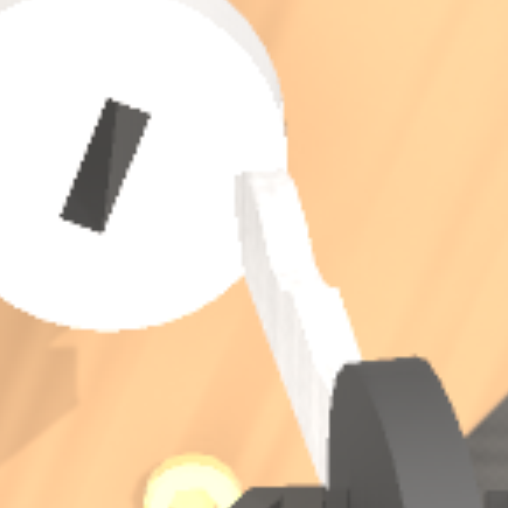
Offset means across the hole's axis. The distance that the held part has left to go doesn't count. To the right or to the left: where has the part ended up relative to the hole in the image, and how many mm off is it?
To the right, 9.4 mm
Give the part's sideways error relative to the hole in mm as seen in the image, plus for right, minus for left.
+9.4 mm
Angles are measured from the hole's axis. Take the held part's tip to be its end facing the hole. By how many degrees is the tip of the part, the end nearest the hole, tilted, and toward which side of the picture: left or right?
10° to the left
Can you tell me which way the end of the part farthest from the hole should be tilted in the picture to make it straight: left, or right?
Left
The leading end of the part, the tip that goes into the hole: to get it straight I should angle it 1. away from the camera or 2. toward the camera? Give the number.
1
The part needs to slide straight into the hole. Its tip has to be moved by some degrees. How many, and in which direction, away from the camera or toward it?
7 degrees, away from the camera.
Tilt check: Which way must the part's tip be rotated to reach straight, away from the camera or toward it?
The tip must be rotated 7° away from the camera.
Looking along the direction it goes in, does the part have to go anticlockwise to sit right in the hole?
No
